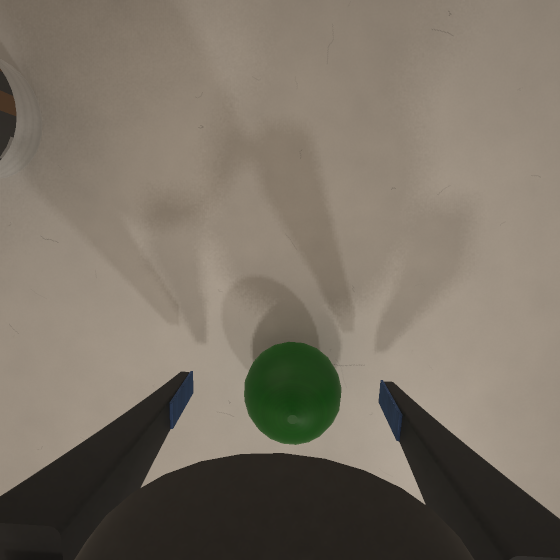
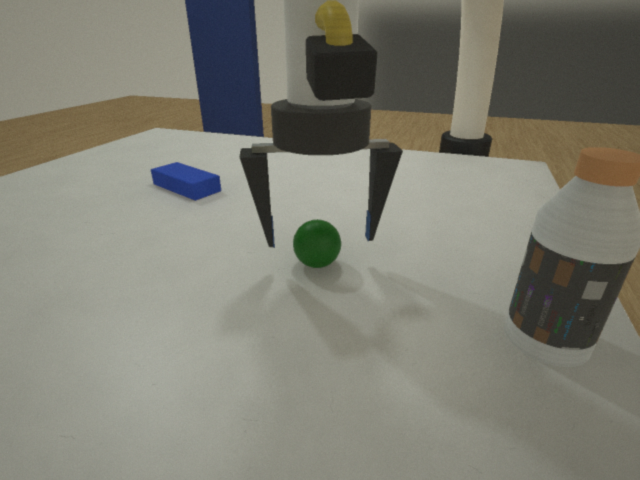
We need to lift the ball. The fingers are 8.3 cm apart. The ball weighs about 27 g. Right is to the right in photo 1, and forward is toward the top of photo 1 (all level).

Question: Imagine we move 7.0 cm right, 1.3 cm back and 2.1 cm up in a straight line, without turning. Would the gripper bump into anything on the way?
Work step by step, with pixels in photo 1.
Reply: Path of the gripper's tip: [285, 386] to [467, 448]
Height above the table: 2.6 cm to 4.7 cm
After 2.8 cm, a finger hits the ball at [249, 407].
Answer: Yes
